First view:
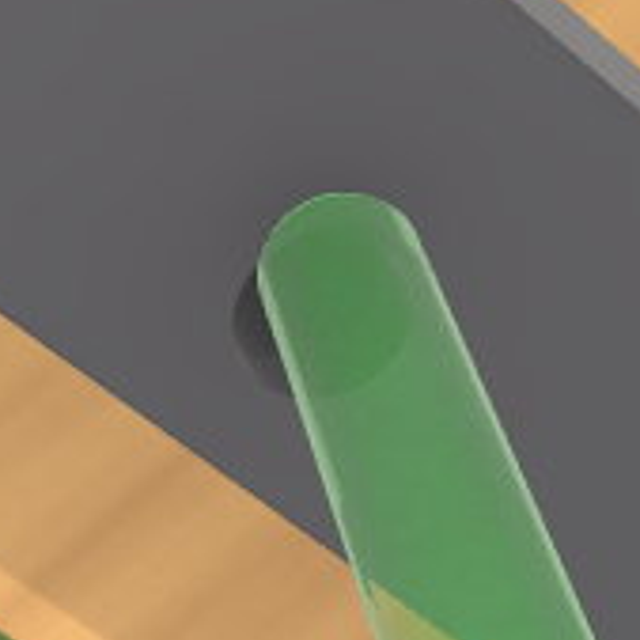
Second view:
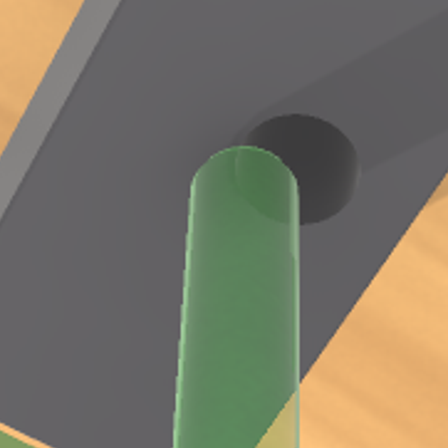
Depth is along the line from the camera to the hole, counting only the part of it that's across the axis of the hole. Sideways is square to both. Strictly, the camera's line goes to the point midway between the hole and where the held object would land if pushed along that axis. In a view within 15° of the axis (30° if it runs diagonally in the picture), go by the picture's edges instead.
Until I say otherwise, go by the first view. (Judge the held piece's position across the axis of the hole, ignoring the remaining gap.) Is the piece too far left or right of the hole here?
right
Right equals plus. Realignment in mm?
-2.0 mm
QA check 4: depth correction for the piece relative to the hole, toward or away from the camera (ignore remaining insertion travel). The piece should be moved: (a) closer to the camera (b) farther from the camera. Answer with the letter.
b
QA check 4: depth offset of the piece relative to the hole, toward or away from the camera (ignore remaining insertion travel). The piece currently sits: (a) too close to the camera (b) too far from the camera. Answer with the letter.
a
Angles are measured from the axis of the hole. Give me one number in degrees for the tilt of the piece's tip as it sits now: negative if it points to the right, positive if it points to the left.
-5.4°
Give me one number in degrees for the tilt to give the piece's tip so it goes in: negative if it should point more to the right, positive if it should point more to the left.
+5.4°
